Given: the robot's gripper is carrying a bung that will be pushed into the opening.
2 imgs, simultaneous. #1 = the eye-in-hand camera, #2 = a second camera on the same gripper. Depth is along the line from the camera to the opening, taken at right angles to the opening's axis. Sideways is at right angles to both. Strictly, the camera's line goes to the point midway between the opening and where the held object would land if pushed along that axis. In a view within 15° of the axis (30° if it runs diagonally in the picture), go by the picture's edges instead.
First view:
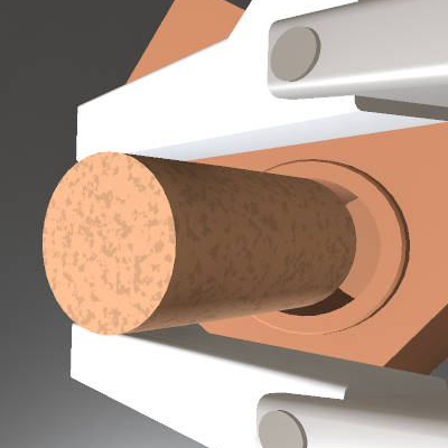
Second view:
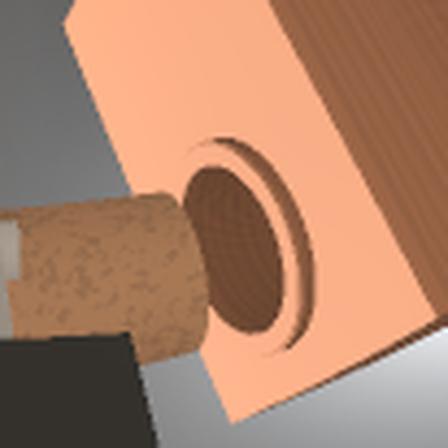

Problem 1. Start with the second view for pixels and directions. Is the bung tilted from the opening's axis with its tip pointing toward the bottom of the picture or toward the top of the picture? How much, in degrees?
down, 6 degrees
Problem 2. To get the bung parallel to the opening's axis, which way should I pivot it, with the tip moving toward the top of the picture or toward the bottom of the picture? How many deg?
up, 6 degrees
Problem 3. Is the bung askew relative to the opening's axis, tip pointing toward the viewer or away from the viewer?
toward
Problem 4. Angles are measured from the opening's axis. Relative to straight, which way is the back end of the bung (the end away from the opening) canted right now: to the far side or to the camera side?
Far side
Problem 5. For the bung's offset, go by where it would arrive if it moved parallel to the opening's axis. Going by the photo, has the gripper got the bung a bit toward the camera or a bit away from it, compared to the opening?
A bit toward the camera, 1.6 mm.
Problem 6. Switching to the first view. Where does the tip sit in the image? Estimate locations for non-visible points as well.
[287, 242]
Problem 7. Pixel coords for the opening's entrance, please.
[300, 247]
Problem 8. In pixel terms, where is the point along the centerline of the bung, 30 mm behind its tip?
[150, 243]
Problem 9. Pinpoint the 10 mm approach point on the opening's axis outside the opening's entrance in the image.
[272, 246]
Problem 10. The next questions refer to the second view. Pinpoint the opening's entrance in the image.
[229, 251]
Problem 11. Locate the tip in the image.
[176, 272]
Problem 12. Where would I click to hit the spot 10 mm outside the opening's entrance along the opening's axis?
[156, 273]
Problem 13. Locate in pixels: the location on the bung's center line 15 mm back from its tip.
[49, 295]
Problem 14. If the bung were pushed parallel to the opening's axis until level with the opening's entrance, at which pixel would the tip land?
[236, 252]
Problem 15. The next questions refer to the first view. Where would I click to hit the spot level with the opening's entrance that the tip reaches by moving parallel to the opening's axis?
[309, 243]
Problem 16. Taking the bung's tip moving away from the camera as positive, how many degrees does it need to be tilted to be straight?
10°
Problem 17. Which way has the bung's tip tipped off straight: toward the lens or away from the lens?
Toward the lens, by 10°.
